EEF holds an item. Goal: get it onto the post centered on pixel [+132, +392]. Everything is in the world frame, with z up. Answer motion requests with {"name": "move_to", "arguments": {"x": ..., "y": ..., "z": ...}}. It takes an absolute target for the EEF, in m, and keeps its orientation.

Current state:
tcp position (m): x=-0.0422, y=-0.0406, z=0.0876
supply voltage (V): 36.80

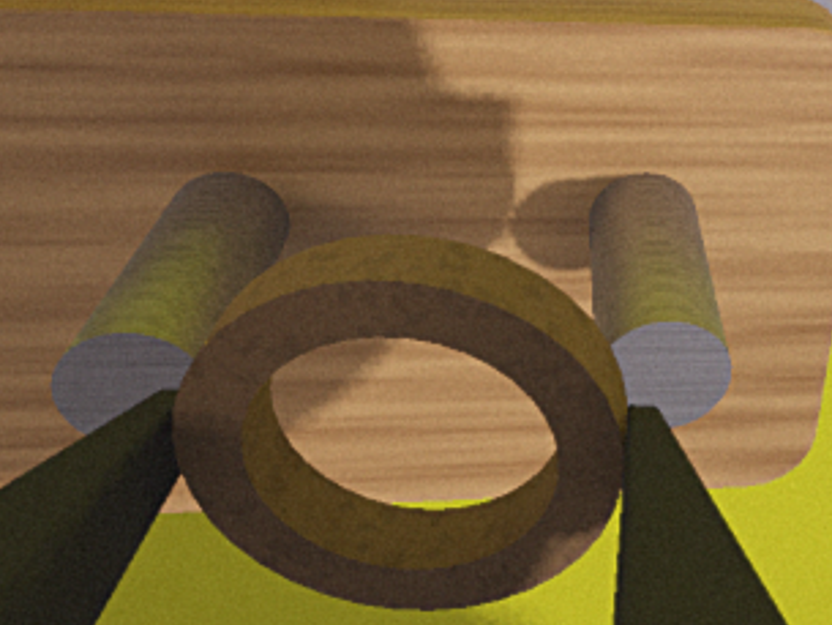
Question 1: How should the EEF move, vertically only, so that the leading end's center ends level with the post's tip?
{"name": "move_to", "arguments": {"x": -0.0422, "y": -0.0406, "z": 0.0810}}
